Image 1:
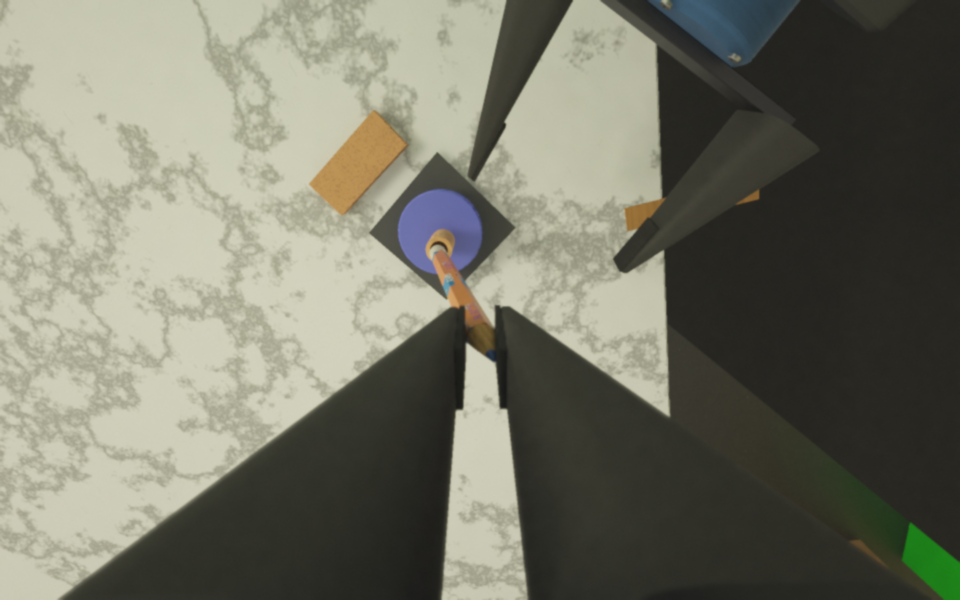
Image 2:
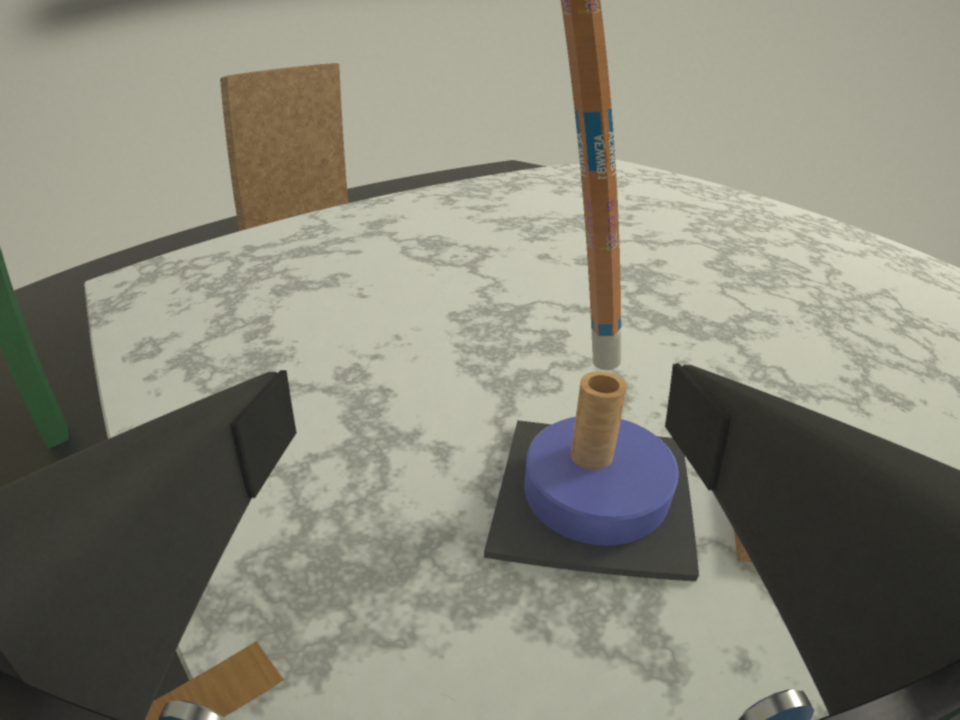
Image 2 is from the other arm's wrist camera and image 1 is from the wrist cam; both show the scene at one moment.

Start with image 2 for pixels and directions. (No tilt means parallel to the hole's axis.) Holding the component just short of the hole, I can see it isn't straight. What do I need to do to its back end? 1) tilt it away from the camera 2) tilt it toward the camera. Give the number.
1

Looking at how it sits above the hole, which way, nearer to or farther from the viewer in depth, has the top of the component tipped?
Toward the viewer

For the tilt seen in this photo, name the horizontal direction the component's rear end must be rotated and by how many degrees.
Right, 7°

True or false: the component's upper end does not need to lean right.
false

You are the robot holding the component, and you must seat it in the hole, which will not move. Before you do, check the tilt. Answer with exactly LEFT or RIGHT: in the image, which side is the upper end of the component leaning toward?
LEFT
